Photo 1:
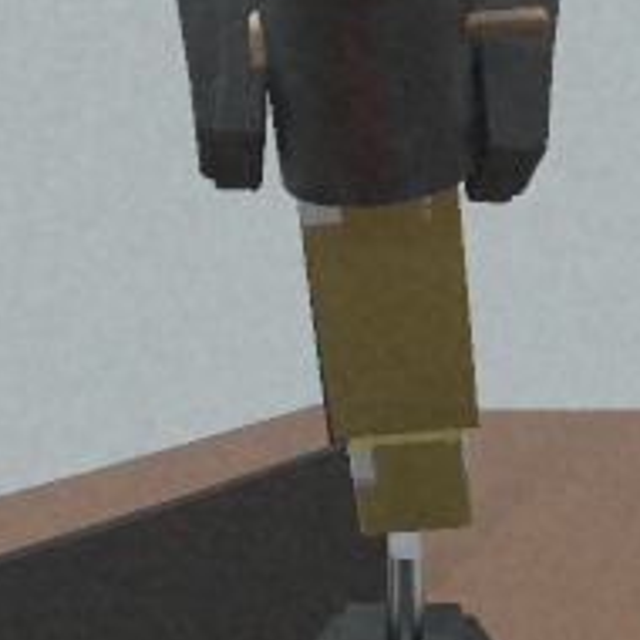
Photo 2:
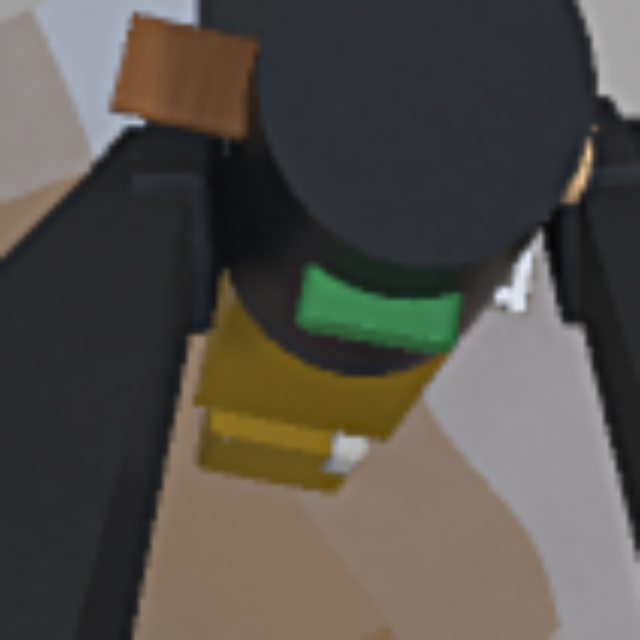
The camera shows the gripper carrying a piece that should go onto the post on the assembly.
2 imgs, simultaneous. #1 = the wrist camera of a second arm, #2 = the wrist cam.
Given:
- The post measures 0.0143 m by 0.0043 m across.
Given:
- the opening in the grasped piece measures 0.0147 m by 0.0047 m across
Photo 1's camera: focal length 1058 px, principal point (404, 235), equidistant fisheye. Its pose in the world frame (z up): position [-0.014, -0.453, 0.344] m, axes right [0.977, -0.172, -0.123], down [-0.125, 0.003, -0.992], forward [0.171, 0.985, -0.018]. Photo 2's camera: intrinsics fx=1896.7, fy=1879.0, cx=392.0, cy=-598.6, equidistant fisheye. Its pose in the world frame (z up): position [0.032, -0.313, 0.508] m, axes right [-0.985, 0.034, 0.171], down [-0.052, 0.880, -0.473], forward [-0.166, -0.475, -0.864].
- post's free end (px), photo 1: (404, 542)
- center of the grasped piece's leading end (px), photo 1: (417, 481)
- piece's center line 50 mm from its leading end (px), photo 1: (377, 138)
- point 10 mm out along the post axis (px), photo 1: (404, 474)
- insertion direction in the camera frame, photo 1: [0.00, 1.00, 0.03]
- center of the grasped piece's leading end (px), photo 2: (284, 373)
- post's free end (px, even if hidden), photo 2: (306, 344)
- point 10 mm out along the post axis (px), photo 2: (307, 342)
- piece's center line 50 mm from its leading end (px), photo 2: (374, 188)
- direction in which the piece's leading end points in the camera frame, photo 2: [-0.19, 0.73, 0.66]
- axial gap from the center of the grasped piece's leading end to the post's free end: 8.1 mm
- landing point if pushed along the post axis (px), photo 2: (285, 374)
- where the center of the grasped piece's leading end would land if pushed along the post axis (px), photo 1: (416, 534)

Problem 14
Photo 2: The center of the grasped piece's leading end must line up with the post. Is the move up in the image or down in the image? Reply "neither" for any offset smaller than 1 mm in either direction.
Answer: up

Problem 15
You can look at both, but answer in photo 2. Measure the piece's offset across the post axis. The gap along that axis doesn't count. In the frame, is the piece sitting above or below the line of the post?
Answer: Below

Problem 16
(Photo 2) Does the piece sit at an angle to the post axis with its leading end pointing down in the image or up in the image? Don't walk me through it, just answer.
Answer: down

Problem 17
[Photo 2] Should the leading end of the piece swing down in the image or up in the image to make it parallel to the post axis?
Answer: up

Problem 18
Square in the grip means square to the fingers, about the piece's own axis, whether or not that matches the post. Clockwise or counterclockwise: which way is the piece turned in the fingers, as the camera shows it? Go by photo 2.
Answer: clockwise

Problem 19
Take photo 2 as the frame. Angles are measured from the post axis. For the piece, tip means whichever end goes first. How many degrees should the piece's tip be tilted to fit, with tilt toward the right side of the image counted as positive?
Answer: 8°

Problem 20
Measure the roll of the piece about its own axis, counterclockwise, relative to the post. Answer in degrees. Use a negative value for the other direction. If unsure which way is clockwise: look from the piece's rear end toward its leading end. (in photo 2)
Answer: -4

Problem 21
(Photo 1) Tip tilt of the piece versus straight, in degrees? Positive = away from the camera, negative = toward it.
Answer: +19°

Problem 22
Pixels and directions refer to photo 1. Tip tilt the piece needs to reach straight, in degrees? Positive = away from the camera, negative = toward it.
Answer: -19°

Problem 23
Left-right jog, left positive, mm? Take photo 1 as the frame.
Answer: 1.7 mm

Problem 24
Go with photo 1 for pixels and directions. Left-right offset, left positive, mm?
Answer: -1.7 mm
